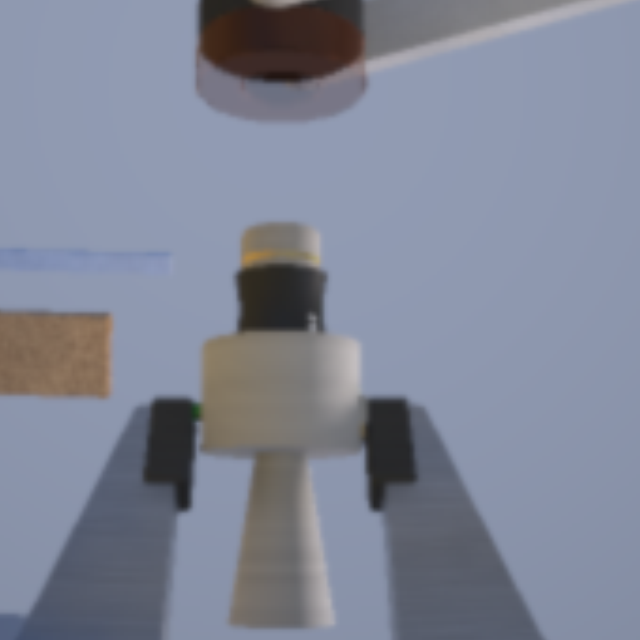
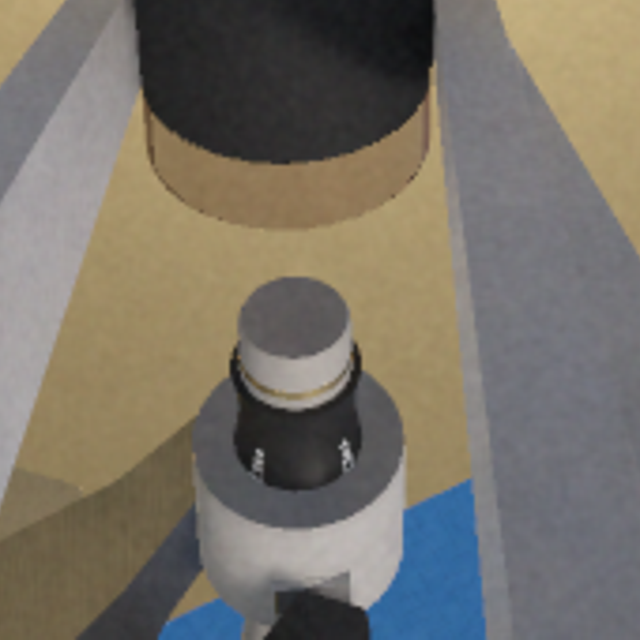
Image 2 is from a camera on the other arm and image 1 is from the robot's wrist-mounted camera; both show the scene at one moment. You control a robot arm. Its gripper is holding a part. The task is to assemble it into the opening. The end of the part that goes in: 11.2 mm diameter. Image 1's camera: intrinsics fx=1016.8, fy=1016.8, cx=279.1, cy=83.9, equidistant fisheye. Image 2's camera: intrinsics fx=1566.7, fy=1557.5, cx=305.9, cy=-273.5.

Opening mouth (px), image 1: (280, 89)
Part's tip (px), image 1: (280, 233)
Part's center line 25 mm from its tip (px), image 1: (280, 406)
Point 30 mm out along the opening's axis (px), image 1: (280, 282)
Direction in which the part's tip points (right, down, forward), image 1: [0.00, -0.90, 0.43]
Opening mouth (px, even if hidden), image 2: (288, 132)
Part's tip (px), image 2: (294, 316)
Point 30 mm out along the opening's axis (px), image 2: (295, 370)
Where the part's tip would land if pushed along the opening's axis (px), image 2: (288, 132)
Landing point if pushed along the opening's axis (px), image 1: (280, 89)
